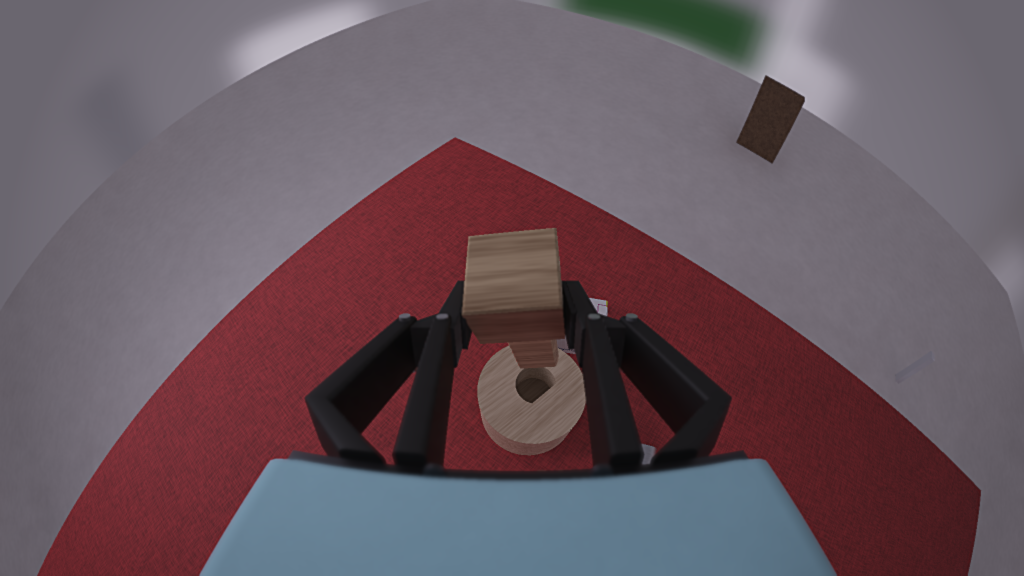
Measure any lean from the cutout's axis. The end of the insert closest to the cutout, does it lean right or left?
It leans right.
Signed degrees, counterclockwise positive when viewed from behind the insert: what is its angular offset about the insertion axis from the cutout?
-41
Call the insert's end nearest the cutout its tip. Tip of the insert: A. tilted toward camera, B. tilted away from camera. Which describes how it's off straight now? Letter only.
B
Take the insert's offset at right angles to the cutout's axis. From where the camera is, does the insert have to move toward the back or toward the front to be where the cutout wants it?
front
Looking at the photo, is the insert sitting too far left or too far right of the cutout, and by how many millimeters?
Too far left, 3 mm
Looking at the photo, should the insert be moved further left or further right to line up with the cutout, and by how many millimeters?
Further right, 3 mm
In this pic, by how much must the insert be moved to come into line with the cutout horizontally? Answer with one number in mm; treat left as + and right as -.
-3 mm
